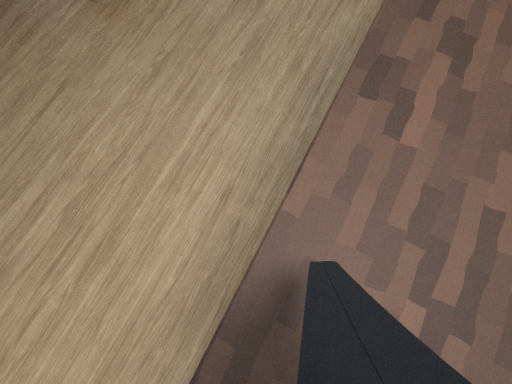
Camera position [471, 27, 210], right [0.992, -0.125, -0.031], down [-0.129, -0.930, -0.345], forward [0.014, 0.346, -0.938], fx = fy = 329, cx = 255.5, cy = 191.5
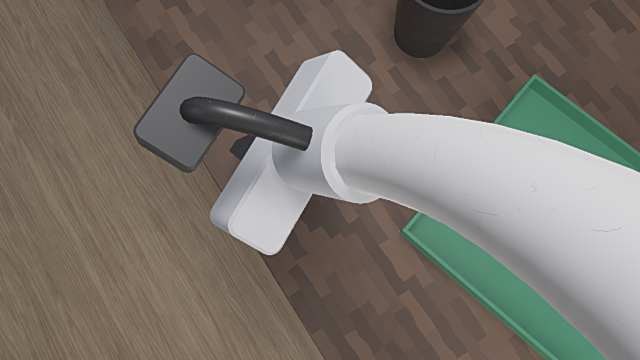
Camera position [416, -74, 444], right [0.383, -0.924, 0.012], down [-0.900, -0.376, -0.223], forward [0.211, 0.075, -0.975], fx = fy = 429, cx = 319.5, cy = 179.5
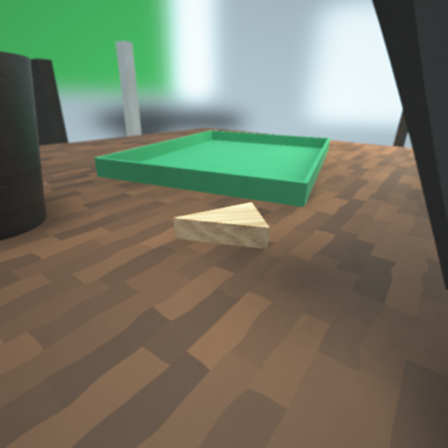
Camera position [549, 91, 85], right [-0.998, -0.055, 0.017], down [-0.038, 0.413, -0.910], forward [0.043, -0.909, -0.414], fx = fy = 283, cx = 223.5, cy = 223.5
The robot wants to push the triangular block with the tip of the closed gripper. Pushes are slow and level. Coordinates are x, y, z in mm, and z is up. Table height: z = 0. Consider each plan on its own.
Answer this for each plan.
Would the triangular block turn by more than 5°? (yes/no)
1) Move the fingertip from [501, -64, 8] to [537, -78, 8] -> no
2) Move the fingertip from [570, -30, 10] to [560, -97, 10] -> yes
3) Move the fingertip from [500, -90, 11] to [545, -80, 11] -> no
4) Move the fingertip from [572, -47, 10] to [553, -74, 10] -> no
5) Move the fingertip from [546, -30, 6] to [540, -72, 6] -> yes
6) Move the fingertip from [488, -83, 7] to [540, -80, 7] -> no
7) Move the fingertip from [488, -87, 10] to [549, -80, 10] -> no
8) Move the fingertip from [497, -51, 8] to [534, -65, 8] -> yes
